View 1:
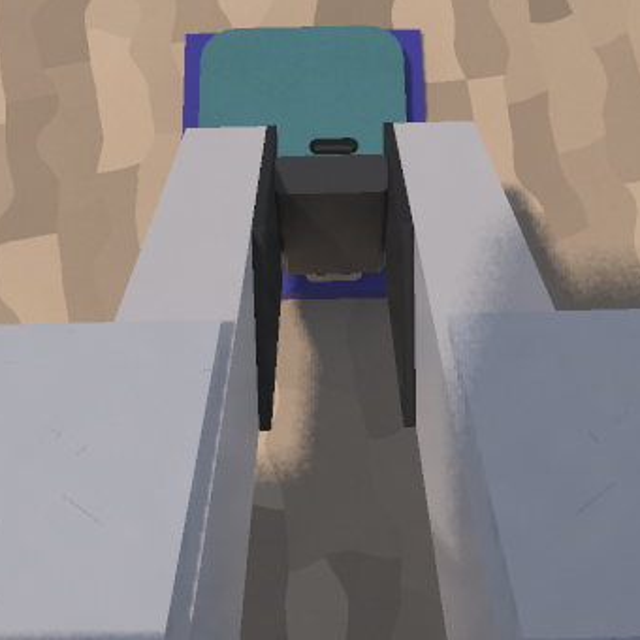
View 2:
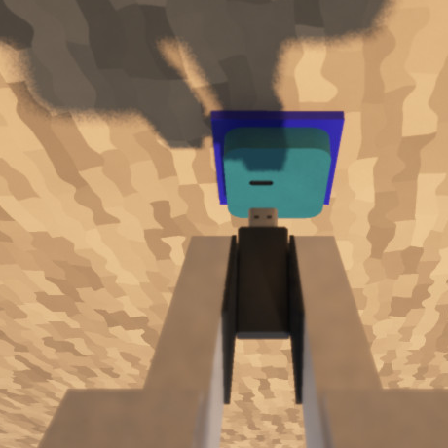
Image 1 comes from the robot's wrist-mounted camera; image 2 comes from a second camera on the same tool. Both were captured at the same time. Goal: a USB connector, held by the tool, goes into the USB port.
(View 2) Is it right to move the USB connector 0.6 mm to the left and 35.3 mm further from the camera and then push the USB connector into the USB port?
Yes. It's already straight, so go ahead.
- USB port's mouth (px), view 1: (333, 146)
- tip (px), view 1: (333, 273)
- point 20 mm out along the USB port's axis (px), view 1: (332, 98)
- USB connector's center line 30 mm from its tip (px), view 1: (331, 198)
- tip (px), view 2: (262, 209)
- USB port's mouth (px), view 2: (261, 183)
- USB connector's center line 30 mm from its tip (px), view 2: (262, 305)
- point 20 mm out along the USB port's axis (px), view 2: (261, 229)
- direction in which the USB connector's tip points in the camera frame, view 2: [0.00, -0.86, 0.51]
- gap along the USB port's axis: 34.9 mm
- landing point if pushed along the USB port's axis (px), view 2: (262, 118)
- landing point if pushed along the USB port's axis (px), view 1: (335, 338)
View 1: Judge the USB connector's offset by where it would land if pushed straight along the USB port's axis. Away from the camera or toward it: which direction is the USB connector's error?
Toward the camera.
